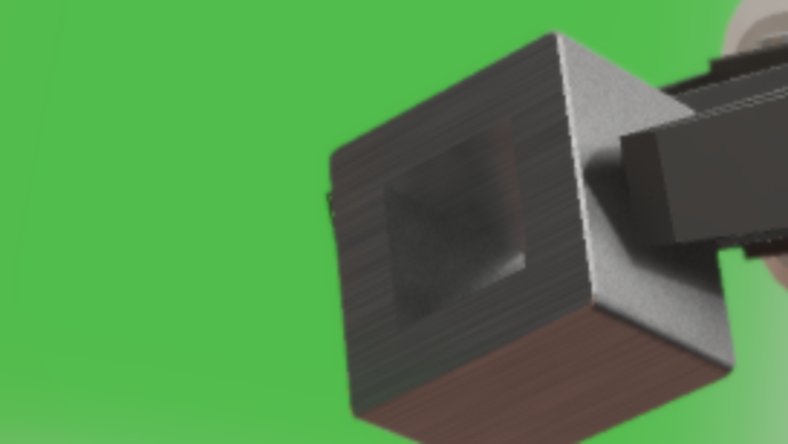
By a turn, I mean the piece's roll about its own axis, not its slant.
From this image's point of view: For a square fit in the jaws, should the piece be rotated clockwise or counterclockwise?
Clockwise
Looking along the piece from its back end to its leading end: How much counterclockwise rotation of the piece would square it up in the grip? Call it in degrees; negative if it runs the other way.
16
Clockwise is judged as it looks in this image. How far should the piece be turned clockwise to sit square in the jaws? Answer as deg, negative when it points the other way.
16
